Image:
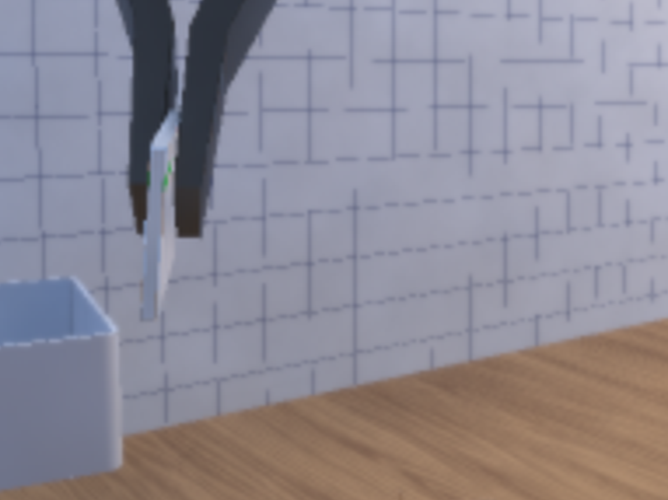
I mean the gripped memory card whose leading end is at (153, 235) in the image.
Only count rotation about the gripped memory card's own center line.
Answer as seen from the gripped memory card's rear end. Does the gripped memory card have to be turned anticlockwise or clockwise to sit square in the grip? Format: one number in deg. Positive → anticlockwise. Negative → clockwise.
0
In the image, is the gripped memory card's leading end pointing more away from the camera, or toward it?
toward
